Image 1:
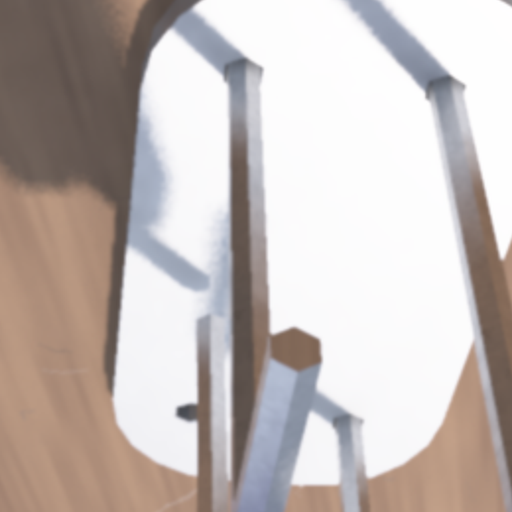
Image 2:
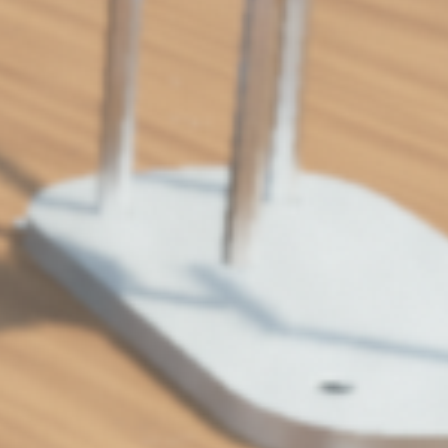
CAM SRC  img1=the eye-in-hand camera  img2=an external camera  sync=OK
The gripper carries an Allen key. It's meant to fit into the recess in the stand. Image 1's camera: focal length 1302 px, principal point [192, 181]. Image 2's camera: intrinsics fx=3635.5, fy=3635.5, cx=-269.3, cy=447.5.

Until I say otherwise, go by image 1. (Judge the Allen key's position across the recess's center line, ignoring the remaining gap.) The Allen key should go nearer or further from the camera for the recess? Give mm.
Further, 28.6 mm.

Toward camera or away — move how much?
28.6 mm away from the camera.

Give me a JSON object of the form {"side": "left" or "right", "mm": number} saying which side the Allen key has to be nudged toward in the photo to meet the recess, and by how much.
{"side": "left", "mm": 2.8}
